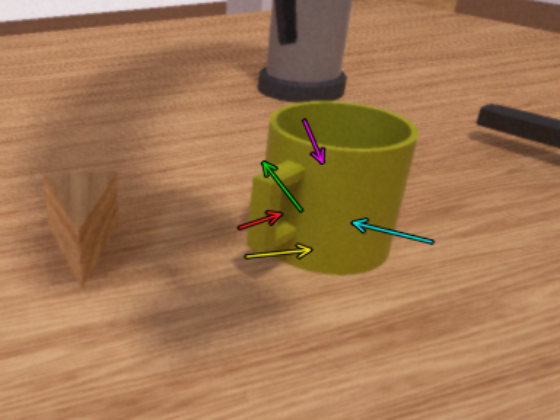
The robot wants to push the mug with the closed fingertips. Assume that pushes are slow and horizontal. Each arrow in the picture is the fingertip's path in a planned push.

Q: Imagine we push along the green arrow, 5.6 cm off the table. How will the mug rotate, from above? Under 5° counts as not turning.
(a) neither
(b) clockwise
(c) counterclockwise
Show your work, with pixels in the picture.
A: The push goes from [301, 210] to [264, 163].
In the picture, it goes mostly up.
The center of mass is at [323, 196]. Projected to the push's height, it's at [329, 159].
The push's line passes left of the center of mass.
Pushing up, left of the center of mass, turns it clockwise.
Answer: b
